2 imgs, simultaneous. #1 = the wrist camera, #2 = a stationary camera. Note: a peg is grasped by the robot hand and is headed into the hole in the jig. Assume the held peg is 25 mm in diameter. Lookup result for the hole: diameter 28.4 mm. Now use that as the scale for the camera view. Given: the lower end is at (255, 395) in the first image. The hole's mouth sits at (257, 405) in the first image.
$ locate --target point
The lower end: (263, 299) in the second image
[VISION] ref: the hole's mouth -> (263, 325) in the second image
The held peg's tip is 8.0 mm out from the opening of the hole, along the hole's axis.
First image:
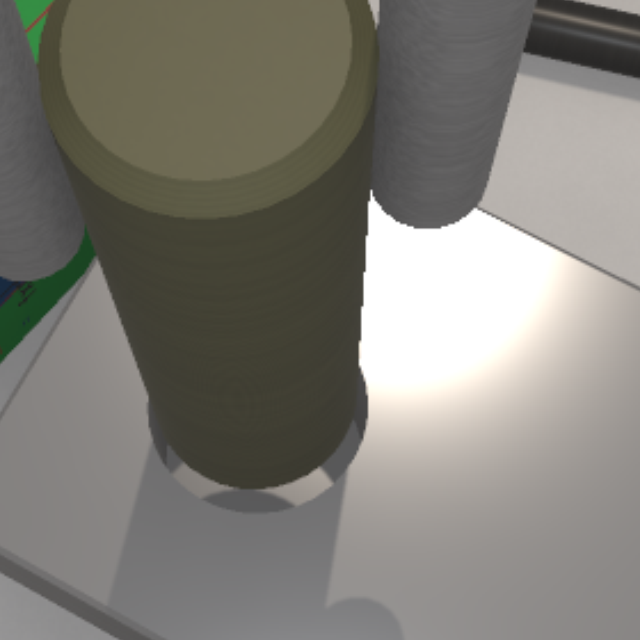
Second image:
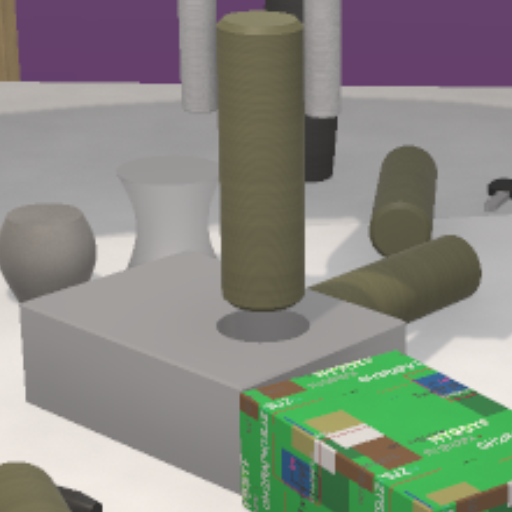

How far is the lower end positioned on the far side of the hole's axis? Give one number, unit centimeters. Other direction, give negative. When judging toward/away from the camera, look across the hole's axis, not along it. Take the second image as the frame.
0.1
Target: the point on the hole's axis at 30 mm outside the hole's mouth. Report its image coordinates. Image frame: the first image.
(248, 329)
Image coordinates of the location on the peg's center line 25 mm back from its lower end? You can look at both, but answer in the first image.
(245, 327)
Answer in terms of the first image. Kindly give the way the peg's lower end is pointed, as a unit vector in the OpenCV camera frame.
[0.07, 0.21, 0.97]
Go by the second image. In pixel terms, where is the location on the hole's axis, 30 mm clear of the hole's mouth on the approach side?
(261, 231)
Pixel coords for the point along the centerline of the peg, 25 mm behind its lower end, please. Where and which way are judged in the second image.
(262, 221)
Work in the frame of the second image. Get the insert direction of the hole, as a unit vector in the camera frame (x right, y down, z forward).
[-0.04, 0.93, 0.37]
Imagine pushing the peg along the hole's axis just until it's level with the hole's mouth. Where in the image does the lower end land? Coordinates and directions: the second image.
(264, 323)
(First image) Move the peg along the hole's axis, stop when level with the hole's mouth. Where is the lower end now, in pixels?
(257, 412)
